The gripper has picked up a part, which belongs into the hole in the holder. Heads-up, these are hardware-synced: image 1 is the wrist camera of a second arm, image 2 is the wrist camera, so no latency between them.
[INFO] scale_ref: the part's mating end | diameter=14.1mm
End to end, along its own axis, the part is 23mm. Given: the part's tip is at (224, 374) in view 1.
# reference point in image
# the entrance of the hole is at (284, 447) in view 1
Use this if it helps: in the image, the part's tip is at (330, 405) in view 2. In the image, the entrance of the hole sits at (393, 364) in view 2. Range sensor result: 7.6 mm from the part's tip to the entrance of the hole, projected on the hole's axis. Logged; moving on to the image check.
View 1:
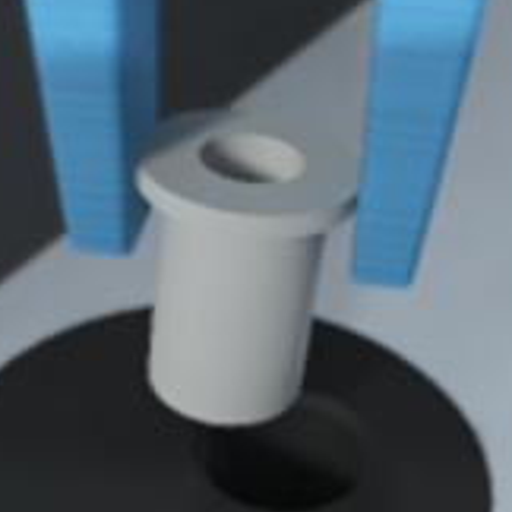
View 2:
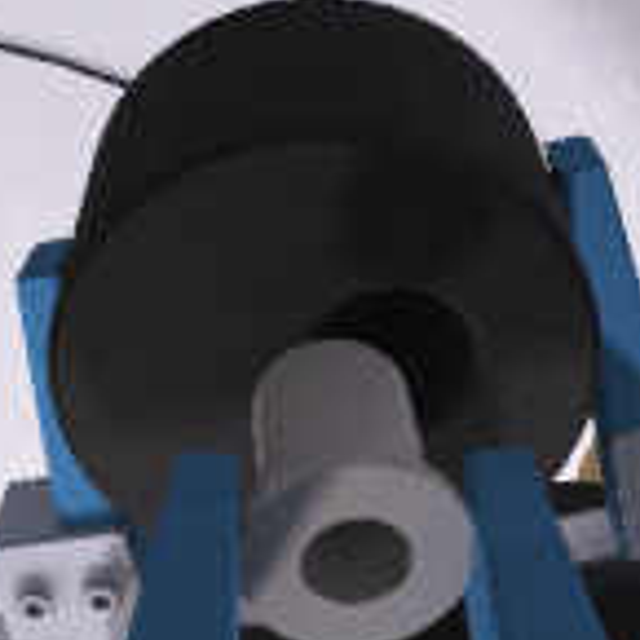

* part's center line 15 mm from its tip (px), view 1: (241, 238)
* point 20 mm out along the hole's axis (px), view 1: (300, 275)
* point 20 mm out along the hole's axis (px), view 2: (408, 490)
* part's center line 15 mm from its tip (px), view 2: (346, 503)
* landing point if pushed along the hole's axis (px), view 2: (328, 360)
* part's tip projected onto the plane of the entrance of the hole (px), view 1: (221, 435)
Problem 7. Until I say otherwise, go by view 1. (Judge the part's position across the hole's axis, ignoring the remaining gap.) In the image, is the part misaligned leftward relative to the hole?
Yes
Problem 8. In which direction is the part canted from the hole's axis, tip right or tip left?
left
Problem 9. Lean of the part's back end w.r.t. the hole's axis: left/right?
right
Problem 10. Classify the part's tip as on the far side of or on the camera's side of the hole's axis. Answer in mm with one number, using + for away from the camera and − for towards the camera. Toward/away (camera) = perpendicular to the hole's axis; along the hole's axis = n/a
1
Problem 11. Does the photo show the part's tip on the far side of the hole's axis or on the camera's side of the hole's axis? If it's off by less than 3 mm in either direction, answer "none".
none
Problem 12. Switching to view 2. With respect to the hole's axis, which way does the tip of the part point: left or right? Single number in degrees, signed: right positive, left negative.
-3.5
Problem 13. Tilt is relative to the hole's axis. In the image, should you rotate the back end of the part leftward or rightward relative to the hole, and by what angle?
Leftward, 3.5°
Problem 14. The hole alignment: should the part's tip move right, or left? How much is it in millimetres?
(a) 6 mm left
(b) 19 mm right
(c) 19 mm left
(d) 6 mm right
d
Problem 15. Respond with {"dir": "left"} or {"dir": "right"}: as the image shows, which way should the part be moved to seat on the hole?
{"dir": "right"}
